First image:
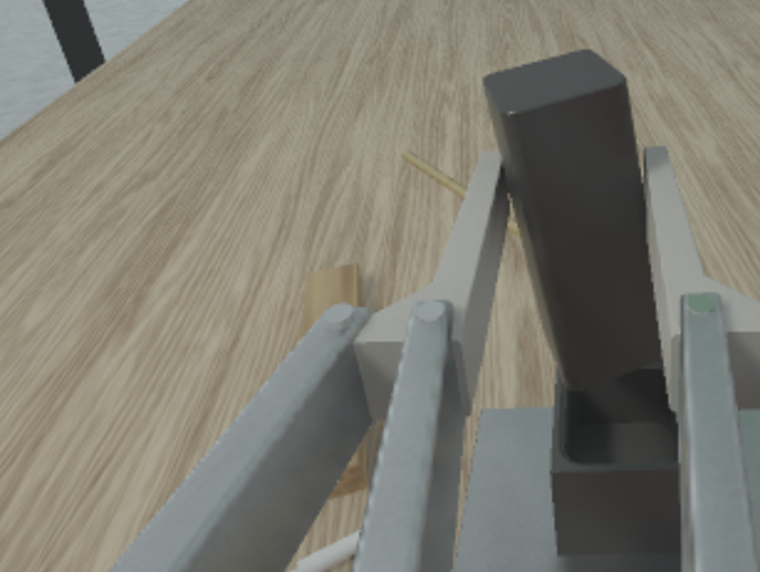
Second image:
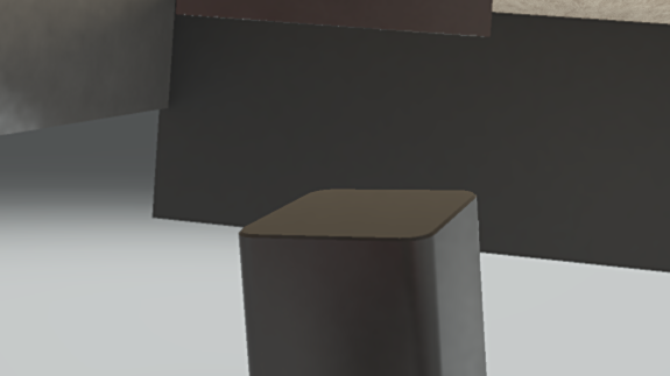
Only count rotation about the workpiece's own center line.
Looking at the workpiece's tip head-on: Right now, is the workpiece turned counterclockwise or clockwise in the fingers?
Clockwise
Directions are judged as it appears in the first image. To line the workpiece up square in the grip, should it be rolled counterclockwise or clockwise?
Clockwise
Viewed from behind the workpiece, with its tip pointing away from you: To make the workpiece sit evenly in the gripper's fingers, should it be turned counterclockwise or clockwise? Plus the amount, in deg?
Clockwise, 18.2°
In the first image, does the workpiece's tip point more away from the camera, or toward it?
Away
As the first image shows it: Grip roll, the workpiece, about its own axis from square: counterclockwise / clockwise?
Counterclockwise
